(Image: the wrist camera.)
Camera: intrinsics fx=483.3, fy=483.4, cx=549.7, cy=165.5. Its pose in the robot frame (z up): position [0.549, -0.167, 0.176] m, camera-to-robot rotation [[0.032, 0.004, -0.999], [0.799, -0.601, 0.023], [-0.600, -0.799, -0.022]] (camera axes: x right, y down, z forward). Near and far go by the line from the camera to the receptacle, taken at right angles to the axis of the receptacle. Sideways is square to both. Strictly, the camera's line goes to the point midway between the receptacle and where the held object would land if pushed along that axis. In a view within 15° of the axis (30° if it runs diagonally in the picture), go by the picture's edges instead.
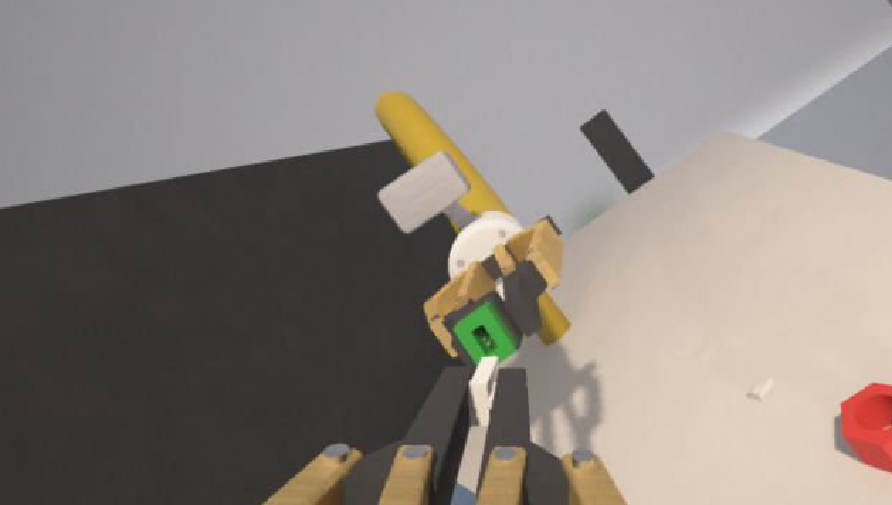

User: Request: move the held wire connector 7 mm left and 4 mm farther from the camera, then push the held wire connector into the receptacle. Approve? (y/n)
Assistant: No. Swing the held wire connector's rear end 8° closer to the camera, pivoting on its leading end. Roll it 31° counterclockwise, as seen from its rear end. Then make that move, and push it straight in.
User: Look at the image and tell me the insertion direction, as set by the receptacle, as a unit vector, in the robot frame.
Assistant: [-1.00, 0.00, -0.08]
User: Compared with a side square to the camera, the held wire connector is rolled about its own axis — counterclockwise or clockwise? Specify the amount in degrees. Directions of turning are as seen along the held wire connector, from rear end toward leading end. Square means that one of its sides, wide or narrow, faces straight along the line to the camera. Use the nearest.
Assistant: counterclockwise, 25°
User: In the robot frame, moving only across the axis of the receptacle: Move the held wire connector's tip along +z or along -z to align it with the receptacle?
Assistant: +z
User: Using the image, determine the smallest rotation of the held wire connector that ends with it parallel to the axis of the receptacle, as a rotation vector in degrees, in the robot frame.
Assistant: [-1, -4, 7]
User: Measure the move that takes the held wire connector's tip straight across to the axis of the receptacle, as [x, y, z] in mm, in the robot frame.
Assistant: [-0.3, -6.5, 3.9]
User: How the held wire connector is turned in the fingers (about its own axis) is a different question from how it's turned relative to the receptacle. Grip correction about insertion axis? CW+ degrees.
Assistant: +6°
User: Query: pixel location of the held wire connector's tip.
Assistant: (491, 373)
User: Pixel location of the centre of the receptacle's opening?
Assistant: (484, 339)
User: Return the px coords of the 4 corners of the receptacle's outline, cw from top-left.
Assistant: (470, 331), (482, 323), (498, 347), (486, 356)
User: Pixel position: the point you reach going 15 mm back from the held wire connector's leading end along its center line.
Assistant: (480, 399)
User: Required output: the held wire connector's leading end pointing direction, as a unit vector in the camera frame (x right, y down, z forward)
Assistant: [0.07, -0.07, 1.00]
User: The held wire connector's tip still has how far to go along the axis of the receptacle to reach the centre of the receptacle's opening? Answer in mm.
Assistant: 37 mm
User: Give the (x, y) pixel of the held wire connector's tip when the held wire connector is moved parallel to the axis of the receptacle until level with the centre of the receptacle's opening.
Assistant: (504, 338)
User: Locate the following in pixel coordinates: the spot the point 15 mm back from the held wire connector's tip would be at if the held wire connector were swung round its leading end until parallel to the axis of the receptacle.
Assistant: (483, 392)
